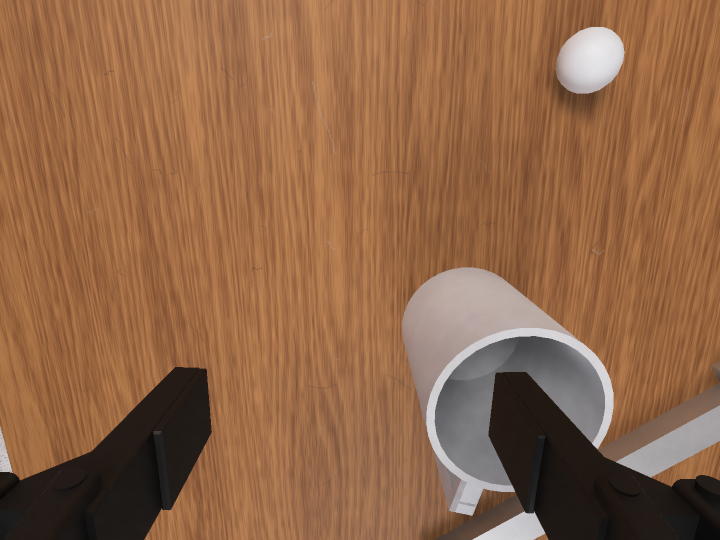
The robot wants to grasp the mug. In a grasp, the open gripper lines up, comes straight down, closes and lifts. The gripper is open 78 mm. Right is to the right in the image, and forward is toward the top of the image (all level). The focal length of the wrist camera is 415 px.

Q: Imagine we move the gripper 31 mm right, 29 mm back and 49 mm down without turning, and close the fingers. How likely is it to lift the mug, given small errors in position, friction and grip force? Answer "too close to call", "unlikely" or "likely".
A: too close to call
